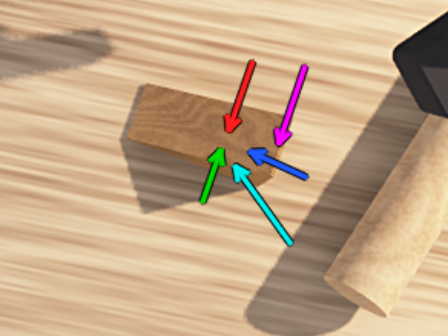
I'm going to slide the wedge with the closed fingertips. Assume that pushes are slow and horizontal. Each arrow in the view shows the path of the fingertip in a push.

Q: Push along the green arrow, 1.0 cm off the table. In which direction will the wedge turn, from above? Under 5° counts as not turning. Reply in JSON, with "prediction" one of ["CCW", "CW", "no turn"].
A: {"prediction": "no turn"}
